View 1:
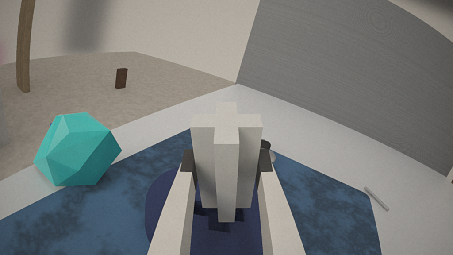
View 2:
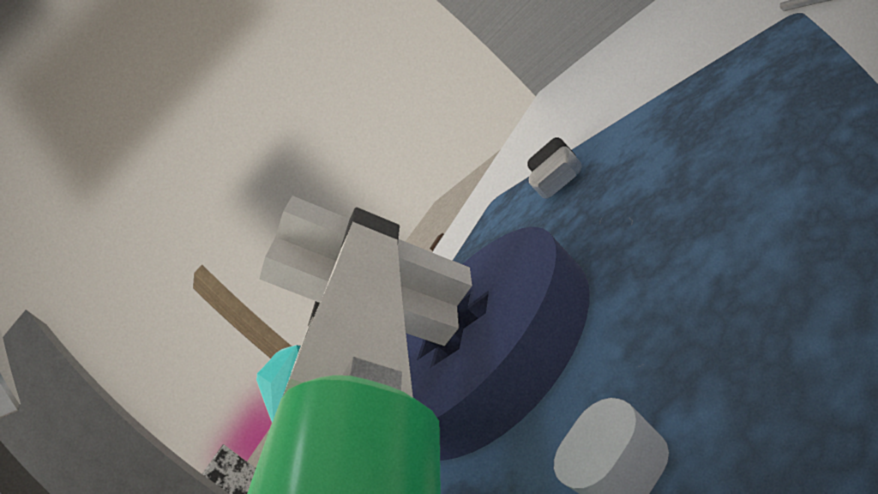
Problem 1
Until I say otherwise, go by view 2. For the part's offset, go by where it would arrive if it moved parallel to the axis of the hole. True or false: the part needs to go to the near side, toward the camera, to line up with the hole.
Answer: True

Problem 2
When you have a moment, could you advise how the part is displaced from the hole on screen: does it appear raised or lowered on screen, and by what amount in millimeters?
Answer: Raised, 7 mm

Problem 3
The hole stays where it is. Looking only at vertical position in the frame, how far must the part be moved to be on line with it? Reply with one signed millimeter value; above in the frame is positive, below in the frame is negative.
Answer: -7 mm

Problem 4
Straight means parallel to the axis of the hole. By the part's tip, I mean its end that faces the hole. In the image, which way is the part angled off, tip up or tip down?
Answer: Tip up

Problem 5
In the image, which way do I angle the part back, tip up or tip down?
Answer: Tip down

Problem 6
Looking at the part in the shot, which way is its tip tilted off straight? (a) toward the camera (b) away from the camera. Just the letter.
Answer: b

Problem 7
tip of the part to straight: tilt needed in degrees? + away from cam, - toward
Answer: -3.1°
